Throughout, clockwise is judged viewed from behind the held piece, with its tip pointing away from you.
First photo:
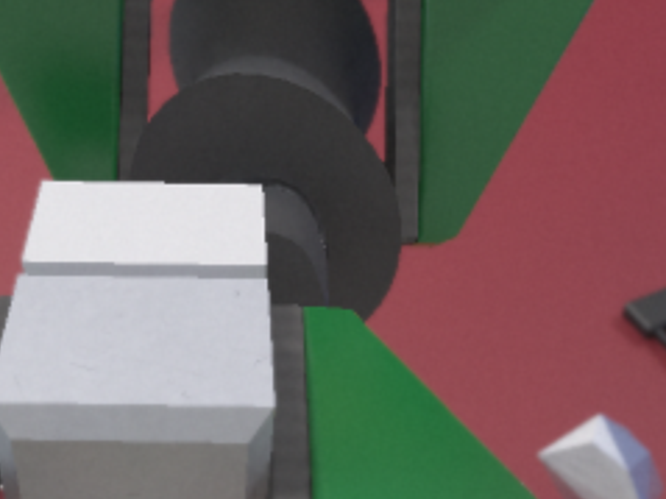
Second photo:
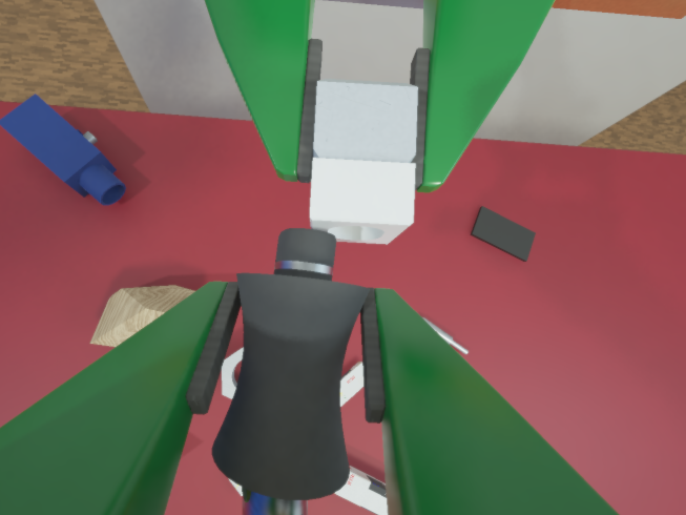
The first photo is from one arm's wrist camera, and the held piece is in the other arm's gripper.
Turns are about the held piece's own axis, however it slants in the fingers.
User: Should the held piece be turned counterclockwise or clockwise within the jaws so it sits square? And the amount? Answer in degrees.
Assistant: counterclockwise, 21.9 deg

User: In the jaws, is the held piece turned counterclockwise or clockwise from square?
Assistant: clockwise

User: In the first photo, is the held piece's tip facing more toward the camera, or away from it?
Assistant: toward
